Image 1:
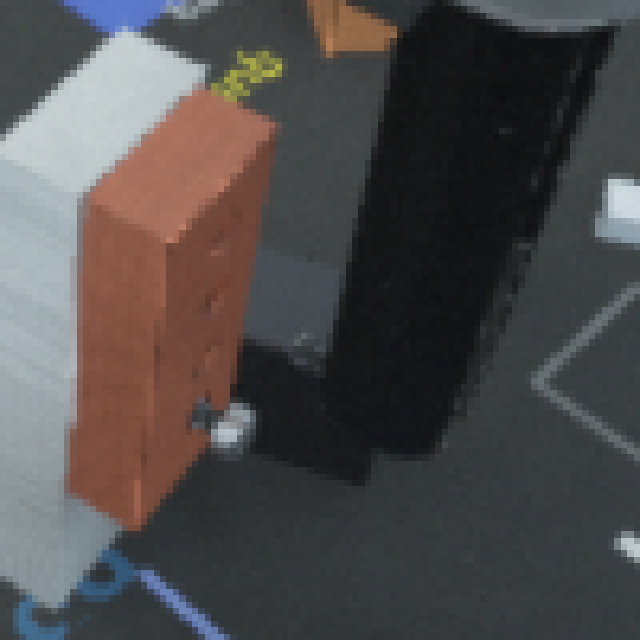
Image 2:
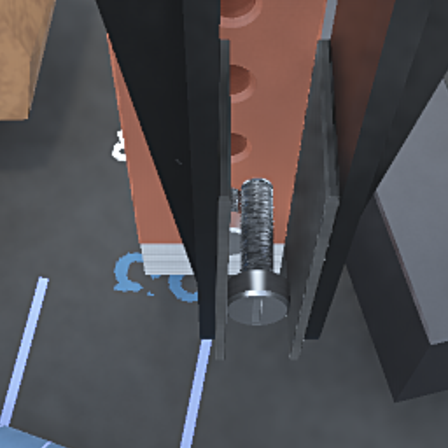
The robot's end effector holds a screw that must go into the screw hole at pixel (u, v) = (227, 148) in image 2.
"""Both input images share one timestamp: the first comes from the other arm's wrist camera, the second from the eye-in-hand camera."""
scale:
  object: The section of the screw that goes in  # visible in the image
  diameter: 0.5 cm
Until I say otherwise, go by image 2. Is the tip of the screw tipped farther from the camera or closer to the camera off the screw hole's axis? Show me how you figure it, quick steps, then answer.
If it were straight, the screw would be seen about 56° from end-on
It's seen about 52° from end-on
Its tail end leans 56 - 52 = 4° closer to the camera, so its tip points farther from the camera
Answer: farther
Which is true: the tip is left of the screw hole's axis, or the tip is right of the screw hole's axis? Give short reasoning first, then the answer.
Tip at (256, 187), screw hole at (227, 148)
Gap along the axis ≈ 13.6 mm
Pushed straight in, it lands at (255, 112)
Its miss has a component of 28.5 px right
Scale that way ≈ 6.17 px/mm
Offset = 28.5 / 6.17 = 4.6 mm
Answer: right
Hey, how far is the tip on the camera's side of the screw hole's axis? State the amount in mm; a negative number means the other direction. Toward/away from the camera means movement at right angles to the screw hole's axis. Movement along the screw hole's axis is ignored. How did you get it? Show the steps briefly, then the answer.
Image 2: tip at (256, 187), screw hole at (227, 148)
Image 1: tip at (298, 347), screw hole at (206, 358)
Let g be the gap along the axis, d the offset away from image 2's camera, and s the offset to the right in image 2
s ≈ 4.6 mm
In image 2 it looks 5.6 mm out along the axis: 0.8 g + 0.6 d - 0.01 s = 5.6
In image 1 it looks -8.6 mm across the axis (down is positive): 0.55 d - 0.83 s = -8.6
Solving: g = 13.6 mm, d = -8.7 mm
Answer: 8.7
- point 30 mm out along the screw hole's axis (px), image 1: (367, 448)
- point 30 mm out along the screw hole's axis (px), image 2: (228, 310)
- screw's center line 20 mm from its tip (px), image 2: (257, 302)
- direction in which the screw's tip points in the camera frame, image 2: [0.02, -0.93, 0.38]
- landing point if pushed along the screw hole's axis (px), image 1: (225, 307)
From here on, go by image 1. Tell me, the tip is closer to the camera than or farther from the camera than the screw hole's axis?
closer
